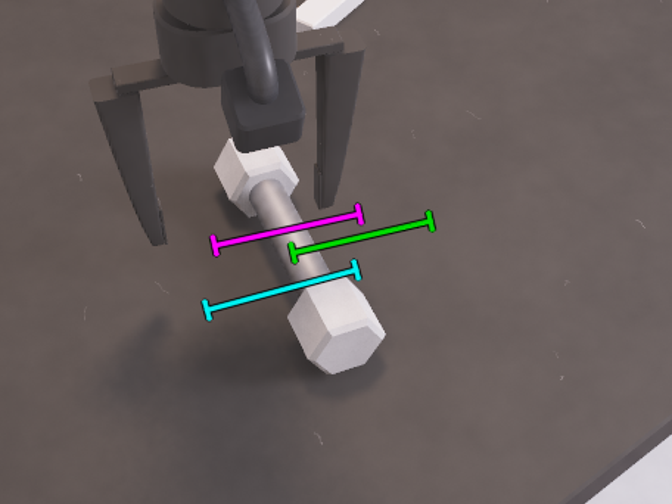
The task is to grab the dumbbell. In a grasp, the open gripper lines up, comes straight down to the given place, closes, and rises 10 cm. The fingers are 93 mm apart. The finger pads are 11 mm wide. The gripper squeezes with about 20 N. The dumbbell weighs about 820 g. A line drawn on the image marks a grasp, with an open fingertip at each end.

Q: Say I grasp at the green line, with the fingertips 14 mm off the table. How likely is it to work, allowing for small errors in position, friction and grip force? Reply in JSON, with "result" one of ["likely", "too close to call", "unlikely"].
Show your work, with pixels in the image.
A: Open fingertips: [293, 252] and [430, 221]
Way in: a finger hits the dumbbell at [289, 226].
Answer: {"result": "unlikely"}
